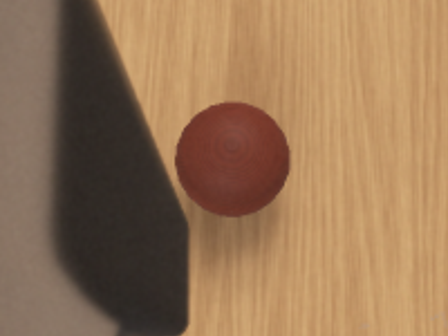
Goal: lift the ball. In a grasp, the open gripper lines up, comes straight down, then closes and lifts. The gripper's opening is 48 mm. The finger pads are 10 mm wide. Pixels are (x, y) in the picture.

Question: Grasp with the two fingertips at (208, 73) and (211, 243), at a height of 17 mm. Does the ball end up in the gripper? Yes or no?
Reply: Yes
